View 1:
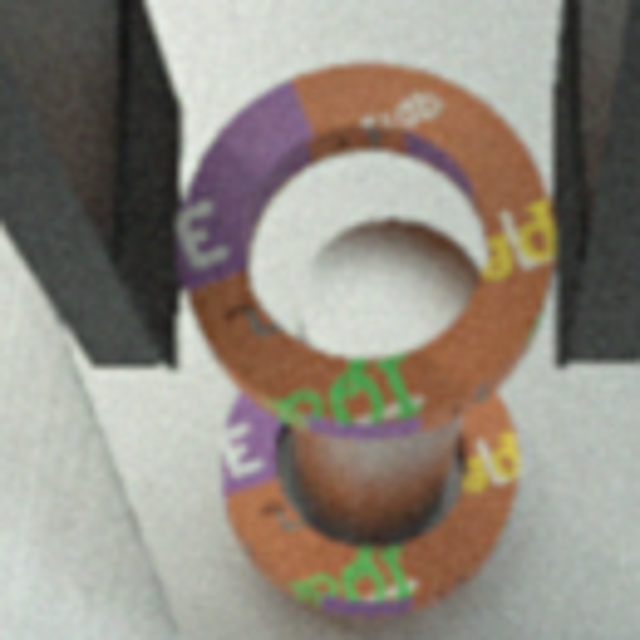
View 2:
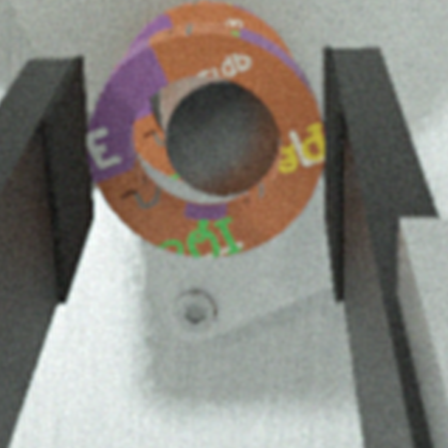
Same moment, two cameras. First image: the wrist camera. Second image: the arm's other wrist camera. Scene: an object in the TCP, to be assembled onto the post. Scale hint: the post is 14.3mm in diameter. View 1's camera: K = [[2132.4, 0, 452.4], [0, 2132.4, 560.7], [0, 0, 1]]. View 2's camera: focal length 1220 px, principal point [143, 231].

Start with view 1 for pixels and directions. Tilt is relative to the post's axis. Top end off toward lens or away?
toward
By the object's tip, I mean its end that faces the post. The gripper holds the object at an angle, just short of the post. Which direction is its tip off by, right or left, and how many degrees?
Right, 5 degrees
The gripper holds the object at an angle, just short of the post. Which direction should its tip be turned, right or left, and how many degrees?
Left, 5 degrees
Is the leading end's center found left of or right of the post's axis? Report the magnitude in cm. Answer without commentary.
Left, 0.23 cm
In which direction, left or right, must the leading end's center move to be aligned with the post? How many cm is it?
Right, 0.23 cm
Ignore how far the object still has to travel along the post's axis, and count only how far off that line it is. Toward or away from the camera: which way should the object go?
Toward the camera
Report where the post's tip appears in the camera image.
[395, 303]
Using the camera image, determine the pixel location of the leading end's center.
[369, 264]
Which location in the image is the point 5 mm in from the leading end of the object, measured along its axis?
[366, 242]
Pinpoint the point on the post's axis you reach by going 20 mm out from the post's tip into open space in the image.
[415, 176]
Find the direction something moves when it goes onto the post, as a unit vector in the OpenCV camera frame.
[-0.09, 0.30, 0.95]
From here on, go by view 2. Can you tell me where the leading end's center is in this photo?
[207, 134]
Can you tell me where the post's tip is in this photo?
[223, 139]
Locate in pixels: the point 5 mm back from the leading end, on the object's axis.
[205, 148]
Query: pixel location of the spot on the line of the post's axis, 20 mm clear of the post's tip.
[236, 175]
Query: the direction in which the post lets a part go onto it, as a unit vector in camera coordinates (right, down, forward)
[0.00, -0.26, 0.96]
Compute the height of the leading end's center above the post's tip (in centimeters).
0.36 cm
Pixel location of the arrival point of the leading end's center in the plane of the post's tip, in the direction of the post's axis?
[205, 128]
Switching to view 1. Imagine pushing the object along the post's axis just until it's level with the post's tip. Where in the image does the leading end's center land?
[366, 285]
